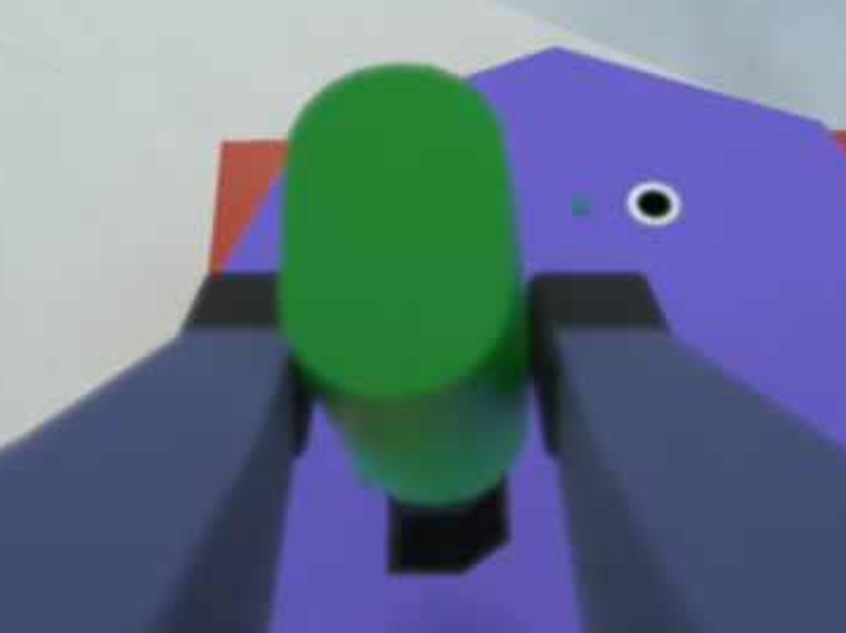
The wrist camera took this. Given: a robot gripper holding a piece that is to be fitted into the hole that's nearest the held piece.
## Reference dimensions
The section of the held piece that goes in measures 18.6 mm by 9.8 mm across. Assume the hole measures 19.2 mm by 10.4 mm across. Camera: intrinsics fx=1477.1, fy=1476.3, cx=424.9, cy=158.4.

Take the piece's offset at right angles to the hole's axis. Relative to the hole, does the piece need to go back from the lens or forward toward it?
Back from the lens, 0.8 mm.
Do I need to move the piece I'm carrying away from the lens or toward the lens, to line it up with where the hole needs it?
I need to move it away from the lens.
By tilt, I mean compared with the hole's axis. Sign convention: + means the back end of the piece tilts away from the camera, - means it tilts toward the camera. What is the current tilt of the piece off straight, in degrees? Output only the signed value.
-11
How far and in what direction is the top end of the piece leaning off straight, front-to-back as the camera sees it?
11° toward the camera
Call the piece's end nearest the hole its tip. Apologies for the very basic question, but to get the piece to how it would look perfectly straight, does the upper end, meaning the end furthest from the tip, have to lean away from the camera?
Yes
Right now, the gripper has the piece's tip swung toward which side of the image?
Right
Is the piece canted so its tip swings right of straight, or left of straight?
Right
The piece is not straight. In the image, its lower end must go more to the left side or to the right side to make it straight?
left
